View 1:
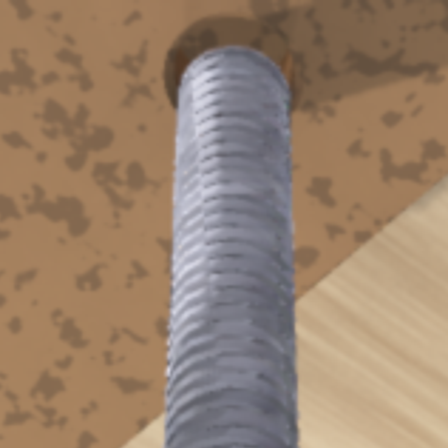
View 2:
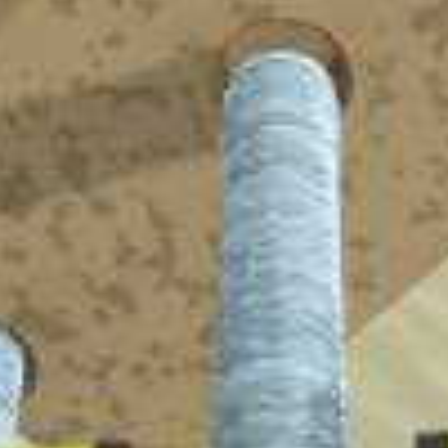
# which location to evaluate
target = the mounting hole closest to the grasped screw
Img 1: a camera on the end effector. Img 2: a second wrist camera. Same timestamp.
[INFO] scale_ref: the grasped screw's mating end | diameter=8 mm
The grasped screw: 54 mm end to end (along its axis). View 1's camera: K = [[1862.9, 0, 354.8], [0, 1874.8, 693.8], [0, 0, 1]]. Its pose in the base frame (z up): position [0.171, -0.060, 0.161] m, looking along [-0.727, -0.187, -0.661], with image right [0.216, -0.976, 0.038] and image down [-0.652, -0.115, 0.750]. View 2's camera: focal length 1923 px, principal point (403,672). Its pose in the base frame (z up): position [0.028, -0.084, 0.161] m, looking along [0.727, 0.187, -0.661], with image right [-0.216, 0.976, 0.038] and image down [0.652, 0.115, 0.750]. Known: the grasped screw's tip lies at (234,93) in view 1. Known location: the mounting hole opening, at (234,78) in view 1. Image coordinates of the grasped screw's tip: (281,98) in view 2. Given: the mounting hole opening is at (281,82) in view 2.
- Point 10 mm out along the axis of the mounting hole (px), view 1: (233,157)
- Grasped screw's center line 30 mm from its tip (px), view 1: (232,365)
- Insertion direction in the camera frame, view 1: [-0.04, -0.75, 0.66]
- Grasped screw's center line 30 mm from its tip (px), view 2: (279,375)
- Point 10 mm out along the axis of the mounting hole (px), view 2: (281,164)
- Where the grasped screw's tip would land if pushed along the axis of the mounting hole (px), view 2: (281,82)
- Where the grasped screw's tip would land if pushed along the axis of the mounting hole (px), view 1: (234,78)
